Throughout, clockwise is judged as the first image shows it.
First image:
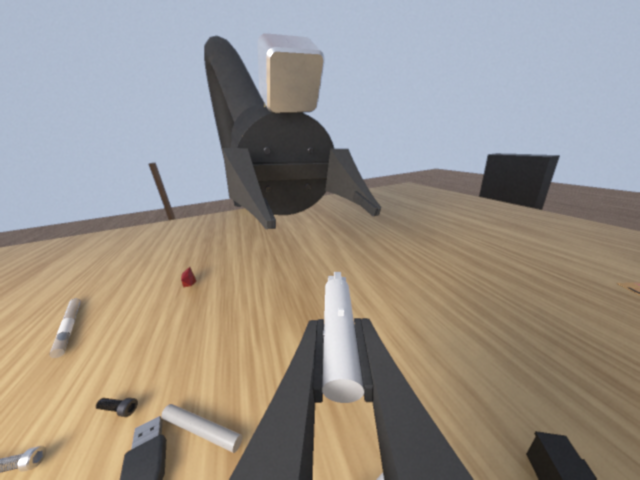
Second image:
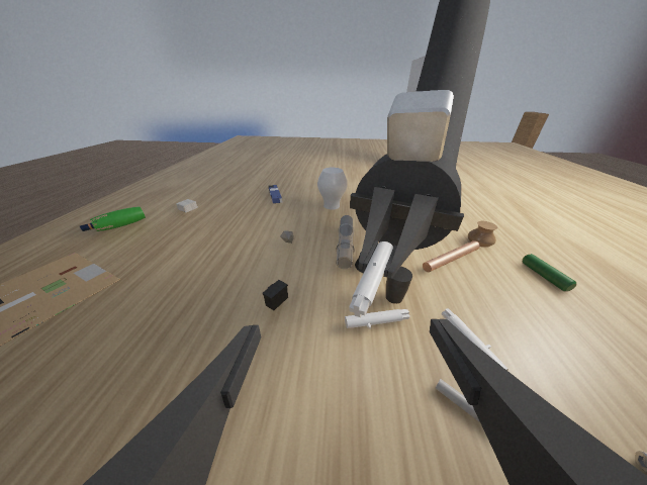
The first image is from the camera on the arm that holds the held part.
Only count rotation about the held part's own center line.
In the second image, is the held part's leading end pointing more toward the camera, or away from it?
Toward

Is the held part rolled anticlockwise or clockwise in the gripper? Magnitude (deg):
Clockwise, 8°
